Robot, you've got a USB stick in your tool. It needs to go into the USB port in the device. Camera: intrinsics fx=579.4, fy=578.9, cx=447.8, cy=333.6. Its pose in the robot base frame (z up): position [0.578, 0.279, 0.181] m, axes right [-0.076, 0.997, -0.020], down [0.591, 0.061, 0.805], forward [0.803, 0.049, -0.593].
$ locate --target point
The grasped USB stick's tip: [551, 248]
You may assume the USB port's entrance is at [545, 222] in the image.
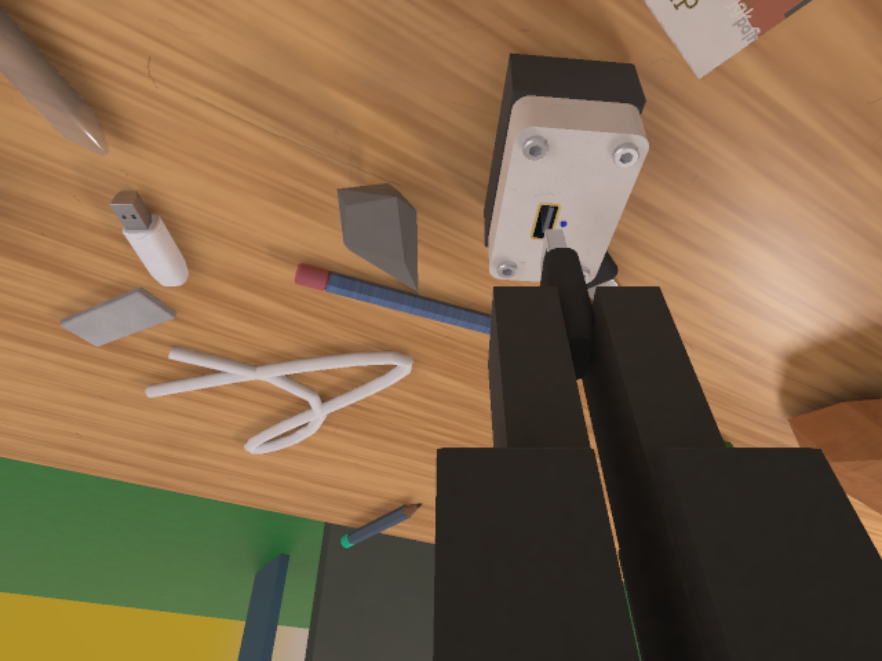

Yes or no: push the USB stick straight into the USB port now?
No. Swing the USB stick's tail end 3° left and 9° to the far side, pivoting on its tip. Roll it 4° clockwise, as seen from its tail end. Shift the USB stick 1 mm left and 7 mm to the far side. Then push it straight in.
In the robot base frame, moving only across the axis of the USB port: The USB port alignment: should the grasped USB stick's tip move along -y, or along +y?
+y
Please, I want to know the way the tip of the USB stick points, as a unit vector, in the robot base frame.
[0.17, -0.01, -0.99]
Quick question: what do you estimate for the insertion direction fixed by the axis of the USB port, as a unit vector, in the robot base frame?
[0.00, 0.00, -1.00]
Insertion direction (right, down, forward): [0.02, -0.80, 0.59]
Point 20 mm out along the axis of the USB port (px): [551, 274]
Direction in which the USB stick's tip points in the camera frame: [0.00, -0.69, 0.72]
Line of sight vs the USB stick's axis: 37°
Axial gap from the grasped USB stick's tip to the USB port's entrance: 18 mm
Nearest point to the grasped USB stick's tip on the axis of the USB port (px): [550, 267]
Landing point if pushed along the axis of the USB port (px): [545, 202]
